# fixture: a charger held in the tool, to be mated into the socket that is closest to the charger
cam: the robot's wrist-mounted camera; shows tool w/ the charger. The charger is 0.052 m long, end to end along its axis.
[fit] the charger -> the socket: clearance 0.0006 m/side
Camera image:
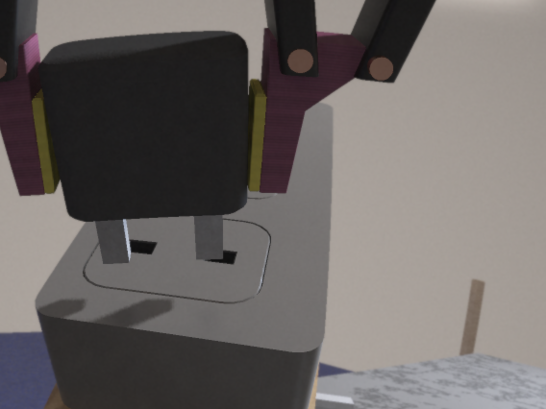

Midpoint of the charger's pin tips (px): [163, 257]
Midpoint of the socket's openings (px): [179, 251]
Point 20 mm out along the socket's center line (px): [177, 185]
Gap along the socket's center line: 8.6 mm
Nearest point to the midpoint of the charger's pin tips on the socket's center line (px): [178, 224]
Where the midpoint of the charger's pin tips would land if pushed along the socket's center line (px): [164, 285]
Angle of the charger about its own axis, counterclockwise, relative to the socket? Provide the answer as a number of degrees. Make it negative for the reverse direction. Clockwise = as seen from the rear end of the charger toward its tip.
13
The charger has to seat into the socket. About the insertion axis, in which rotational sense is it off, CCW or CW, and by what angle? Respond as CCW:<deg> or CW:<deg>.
CCW:13
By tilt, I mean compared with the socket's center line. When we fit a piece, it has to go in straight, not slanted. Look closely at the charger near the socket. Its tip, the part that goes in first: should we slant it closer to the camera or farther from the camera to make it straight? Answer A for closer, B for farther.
A
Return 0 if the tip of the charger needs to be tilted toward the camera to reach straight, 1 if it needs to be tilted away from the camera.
0
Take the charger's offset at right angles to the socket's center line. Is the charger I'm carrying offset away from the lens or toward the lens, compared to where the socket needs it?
It's offset toward the lens.
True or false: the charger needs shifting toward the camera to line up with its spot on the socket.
False
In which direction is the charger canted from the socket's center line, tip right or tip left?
Right
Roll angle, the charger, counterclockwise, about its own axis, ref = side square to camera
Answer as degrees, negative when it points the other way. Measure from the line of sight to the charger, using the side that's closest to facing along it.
-5
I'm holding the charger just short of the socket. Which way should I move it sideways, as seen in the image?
Right.
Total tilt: 3°
